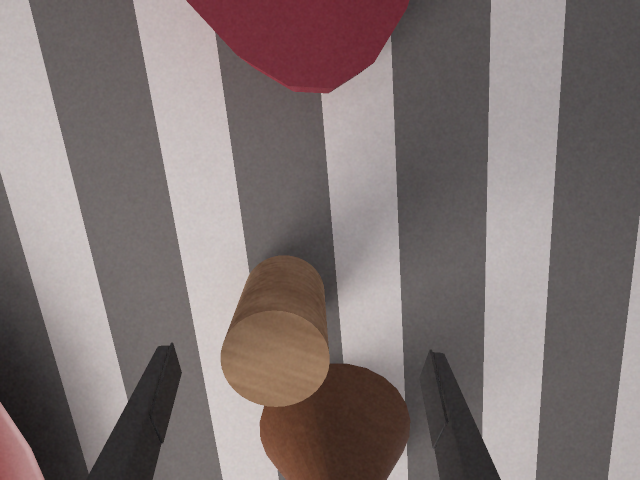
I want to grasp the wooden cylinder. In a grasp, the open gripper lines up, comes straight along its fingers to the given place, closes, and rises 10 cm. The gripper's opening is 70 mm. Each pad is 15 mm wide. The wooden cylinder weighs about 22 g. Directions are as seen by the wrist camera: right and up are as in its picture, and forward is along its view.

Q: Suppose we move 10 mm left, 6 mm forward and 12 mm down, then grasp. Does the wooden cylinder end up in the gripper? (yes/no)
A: no

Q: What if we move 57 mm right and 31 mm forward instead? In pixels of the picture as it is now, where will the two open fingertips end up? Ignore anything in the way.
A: [369, 334] and [564, 339]

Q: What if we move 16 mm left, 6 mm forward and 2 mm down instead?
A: [128, 358] and [364, 364]

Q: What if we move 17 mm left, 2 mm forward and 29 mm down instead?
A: [120, 455] and [363, 460]

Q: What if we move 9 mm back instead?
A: [166, 367] and [432, 373]

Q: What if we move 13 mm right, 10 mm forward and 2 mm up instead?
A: [231, 342] and [458, 347]

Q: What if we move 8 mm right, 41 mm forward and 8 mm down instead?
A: [233, 350] and [418, 354]

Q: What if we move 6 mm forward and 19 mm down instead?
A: [184, 414] and [419, 419]
